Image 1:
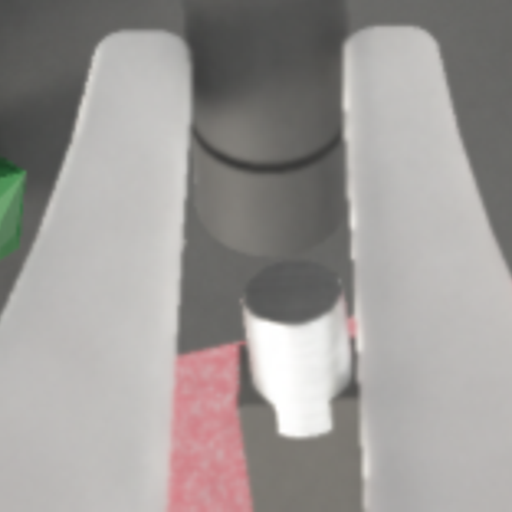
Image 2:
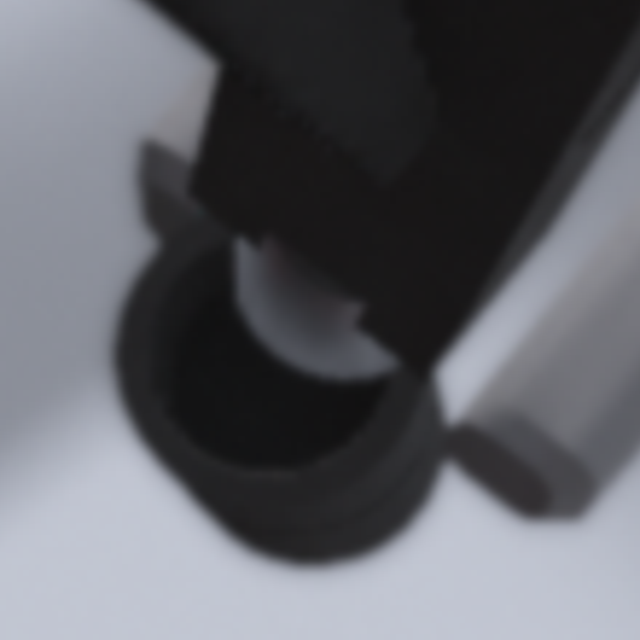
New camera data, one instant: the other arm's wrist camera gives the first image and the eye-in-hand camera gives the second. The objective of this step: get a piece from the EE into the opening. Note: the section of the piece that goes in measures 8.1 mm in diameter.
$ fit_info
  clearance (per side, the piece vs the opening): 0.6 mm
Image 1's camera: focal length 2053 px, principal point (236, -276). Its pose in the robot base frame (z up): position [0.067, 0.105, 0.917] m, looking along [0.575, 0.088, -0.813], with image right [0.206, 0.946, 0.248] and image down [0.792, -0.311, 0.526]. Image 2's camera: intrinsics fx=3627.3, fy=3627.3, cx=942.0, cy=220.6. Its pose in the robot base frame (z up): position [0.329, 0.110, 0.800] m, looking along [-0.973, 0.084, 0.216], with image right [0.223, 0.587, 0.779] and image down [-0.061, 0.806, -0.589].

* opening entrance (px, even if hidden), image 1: (272, 196)
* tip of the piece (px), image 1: (292, 292)
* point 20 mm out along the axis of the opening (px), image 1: (278, 362)
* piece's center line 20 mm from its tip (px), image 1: (317, 482)
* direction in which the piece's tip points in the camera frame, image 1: [-0.11, -0.90, -0.42]
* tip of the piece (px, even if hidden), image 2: (345, 271)
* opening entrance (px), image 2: (270, 352)
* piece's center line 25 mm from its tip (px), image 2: (436, 63)
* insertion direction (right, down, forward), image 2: [-0.10, 0.19, 0.98]
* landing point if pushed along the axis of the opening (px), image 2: (356, 303)
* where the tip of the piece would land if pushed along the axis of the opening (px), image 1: (290, 230)
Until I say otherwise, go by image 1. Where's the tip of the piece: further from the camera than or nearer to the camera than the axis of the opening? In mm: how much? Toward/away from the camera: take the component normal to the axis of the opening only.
nearer, 3.5 mm
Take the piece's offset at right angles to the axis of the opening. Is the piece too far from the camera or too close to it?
Too close to the camera, by 3.5 mm.
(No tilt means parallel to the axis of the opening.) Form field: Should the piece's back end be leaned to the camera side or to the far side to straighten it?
The back end should be leaned 10° to the far side.
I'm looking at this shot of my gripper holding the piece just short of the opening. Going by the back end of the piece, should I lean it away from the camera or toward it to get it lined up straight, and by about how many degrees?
Away from the camera, 10°
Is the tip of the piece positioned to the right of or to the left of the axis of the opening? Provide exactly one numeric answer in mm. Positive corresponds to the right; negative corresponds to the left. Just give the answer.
1.3
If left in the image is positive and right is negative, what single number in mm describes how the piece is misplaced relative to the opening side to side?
-1.3 mm
